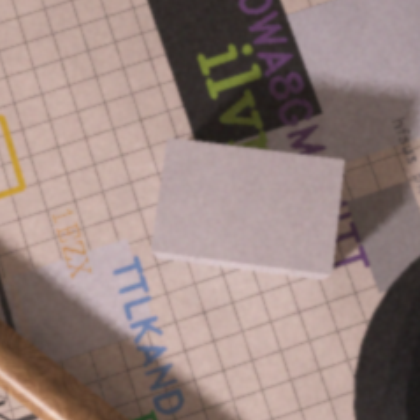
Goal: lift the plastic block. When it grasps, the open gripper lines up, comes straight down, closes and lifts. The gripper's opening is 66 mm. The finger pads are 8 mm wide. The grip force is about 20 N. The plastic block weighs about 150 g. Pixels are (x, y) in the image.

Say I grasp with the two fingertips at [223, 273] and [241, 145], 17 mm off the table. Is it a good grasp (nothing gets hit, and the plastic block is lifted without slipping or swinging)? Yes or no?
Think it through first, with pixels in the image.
Way in: clear.
The fingers overlap it by 18 mm from their tips.
Width at the pads: 55 mm
Once gripped, the pads press on it head-on.
Weight: about 150 g
Center of mass: [247, 211], 8 mm horizontally from the middle of where it's gripped
The pads can hold that.
Answer: Yes
